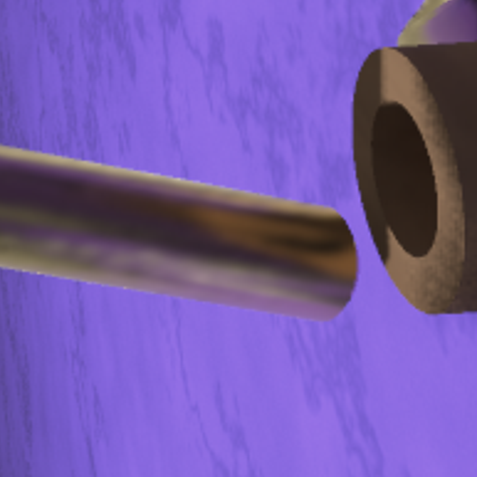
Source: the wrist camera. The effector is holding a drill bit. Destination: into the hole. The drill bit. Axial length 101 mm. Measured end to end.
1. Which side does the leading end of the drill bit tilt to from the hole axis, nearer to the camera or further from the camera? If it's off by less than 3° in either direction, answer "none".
Further
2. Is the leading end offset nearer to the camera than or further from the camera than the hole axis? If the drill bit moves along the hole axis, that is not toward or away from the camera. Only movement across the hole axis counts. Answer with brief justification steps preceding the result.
Leading end at (330, 264), hole at (402, 177)
Gap along the axis ≈ 3.7 mm
Pushed straight in, it lands at (369, 262)
Its miss has a component of 48.7 px further from the camera
Scale that way ≈ 4.03 px/mm
Offset = 48.7 / 4.03 = 12.1 mm
=> Further
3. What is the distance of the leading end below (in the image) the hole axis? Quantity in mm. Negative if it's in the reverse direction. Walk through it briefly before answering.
Leading end at (330, 264), hole at (402, 177)
Gap along the axis ≈ 3.7 mm
Pushed straight in, it lands at (369, 262)
Its miss has a component of 83.7 px toward the bottom of the picture
Scale that way ≈ 11.49 px/mm
Offset = 83.7 / 11.49 = 7.3 mm
=> 7.3
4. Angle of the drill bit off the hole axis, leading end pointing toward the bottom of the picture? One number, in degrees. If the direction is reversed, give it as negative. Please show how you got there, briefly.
Leading end at (330, 264)
30 mm back along its center line: (39, 212)
If it were straight, that would be at (14, 281)
The difference has a component of 68.1 px toward the top of the picture
At about 11.06 px/mm, that's 68.1 / 11.06 = 6.2 mm
Its back end leans asin(6.2 / 30) = 12° that way, so its leading end points toward the bottom of the picture
=> 12
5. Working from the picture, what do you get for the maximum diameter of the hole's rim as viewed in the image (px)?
160
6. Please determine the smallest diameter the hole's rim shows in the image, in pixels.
59
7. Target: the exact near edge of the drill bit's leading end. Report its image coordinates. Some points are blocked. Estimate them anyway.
(359, 267)
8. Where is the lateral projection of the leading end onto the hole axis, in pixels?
(359, 180)
